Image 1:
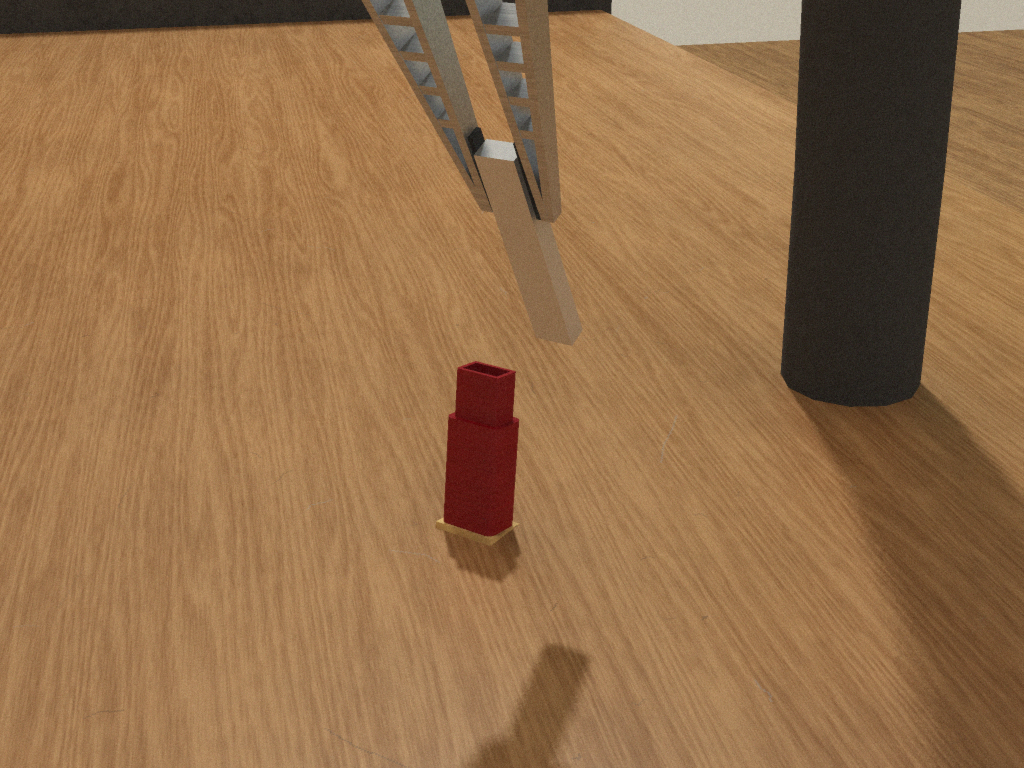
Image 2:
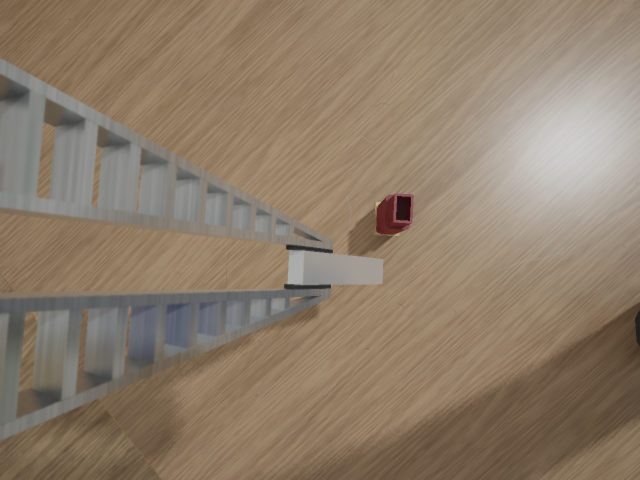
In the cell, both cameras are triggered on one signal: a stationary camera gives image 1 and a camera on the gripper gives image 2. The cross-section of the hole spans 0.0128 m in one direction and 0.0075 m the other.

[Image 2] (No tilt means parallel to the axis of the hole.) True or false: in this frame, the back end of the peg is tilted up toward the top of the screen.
True
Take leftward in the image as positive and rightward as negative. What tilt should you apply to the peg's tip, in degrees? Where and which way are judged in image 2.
33°
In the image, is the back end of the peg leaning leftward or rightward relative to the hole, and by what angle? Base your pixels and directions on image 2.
Leftward, 33°
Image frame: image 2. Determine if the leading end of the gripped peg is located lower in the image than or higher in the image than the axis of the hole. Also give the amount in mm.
Lower, 32.8 mm
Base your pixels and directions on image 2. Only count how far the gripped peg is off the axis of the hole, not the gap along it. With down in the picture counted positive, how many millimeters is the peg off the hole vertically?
32.8 mm
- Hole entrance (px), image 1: (486, 369)
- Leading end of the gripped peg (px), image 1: (559, 333)
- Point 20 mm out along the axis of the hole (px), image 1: (490, 306)
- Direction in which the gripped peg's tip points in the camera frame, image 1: [0.25, 0.67, 0.70]
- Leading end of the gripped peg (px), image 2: (376, 271)
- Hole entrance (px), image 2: (403, 208)
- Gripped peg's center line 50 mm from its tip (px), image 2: (318, 268)
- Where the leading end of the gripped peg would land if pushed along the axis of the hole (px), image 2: (370, 270)
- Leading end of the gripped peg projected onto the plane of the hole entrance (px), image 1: (554, 406)
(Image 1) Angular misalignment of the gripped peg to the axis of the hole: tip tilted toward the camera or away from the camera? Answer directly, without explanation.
Away
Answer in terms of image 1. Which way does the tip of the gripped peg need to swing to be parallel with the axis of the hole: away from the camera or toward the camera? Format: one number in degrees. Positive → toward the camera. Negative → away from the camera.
29
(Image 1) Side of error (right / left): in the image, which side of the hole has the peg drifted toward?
Right
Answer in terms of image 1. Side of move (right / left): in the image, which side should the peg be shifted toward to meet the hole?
Left
